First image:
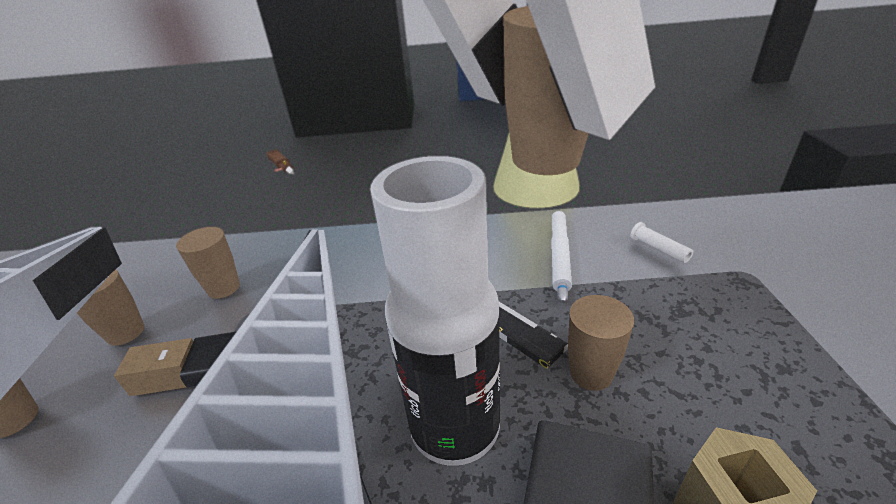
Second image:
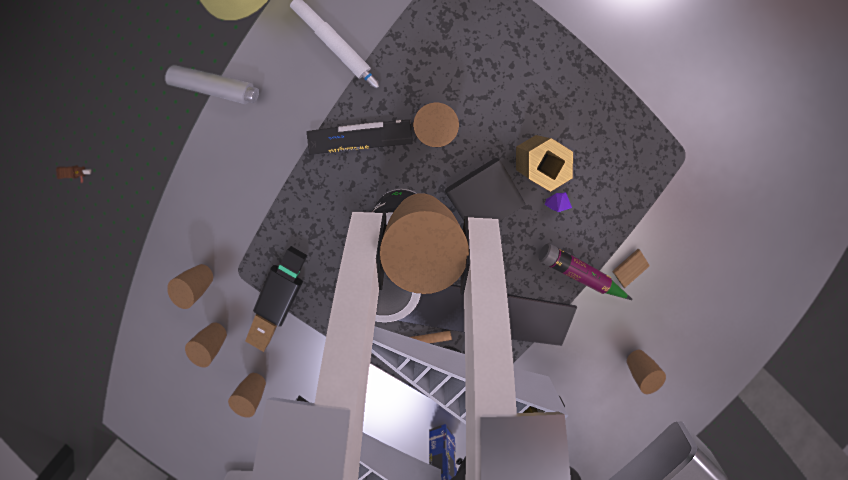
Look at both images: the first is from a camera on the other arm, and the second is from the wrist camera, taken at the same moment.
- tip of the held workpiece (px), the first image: (545, 158)
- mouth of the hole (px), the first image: (427, 180)
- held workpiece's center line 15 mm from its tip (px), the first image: (550, 104)
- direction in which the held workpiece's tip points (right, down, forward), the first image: [0.06, 0.77, 0.63]
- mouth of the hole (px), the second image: (381, 289)
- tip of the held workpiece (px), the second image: (420, 217)
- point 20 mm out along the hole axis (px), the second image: (375, 314)
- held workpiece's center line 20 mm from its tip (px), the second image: (422, 235)
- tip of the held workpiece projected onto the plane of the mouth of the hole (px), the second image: (421, 217)
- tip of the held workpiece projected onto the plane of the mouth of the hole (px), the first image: (545, 161)
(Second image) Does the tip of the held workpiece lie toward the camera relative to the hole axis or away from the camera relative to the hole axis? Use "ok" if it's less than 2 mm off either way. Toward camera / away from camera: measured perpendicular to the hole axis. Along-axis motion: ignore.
toward
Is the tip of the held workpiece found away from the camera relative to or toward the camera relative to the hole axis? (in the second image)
toward
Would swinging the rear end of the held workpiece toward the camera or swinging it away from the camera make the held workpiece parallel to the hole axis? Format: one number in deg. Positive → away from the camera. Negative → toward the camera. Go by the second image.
-1
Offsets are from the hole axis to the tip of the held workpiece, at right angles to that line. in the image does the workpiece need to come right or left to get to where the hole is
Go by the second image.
left
